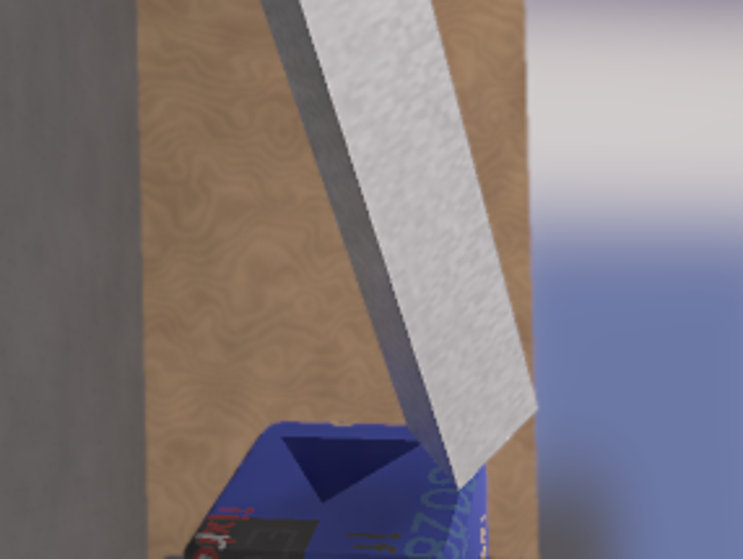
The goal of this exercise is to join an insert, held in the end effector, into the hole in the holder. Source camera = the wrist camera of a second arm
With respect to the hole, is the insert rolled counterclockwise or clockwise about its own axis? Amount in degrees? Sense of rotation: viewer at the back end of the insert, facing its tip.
0°
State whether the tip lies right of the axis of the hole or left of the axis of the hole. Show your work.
Tip at (469, 444), hole at (343, 458)
Gap along the axis ≈ 4.1 mm
Pushed straight in, it lands at (470, 475)
Its miss has a component of 125.0 px right
Scale that way ≈ 8.45 px/mm
Offset = 125.0 / 8.45 = 14.8 mm
Answer: Right
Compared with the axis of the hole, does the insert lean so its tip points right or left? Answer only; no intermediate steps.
Right
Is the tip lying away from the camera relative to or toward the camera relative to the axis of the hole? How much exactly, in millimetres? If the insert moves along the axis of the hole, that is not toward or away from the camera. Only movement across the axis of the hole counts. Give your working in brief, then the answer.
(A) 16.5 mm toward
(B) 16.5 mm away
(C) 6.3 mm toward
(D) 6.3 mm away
Tip at (469, 444), hole at (343, 458)
Gap along the axis ≈ 4.1 mm
Pushed straight in, it lands at (470, 475)
Its miss has a component of 24.9 px toward the camera
Scale that way ≈ 3.97 px/mm
Offset = 24.9 / 3.97 = 6.3 mm
Answer: C
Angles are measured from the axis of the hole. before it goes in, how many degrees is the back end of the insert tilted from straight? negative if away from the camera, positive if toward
+5°
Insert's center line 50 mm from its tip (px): (332, 3)
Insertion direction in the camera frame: [0.00, 0.90, 0.44]
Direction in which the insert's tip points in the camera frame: [0.21, 0.81, 0.54]
